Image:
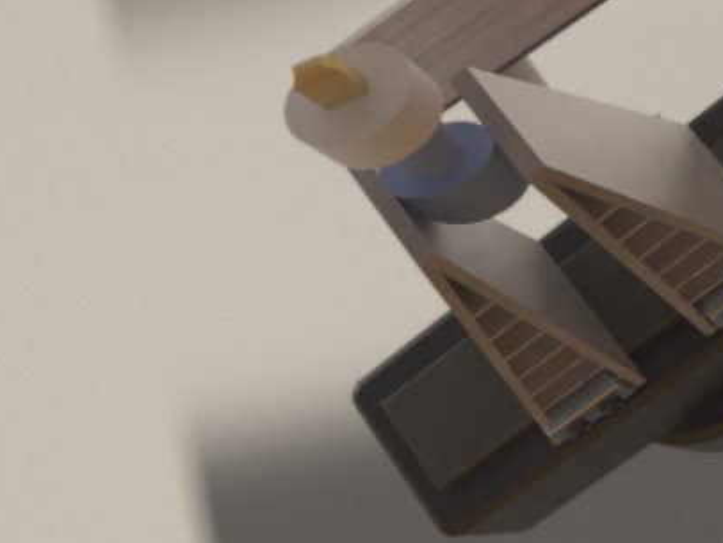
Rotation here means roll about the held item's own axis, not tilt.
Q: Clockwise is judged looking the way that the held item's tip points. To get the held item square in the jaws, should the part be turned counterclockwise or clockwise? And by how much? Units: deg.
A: 20 degrees clockwise
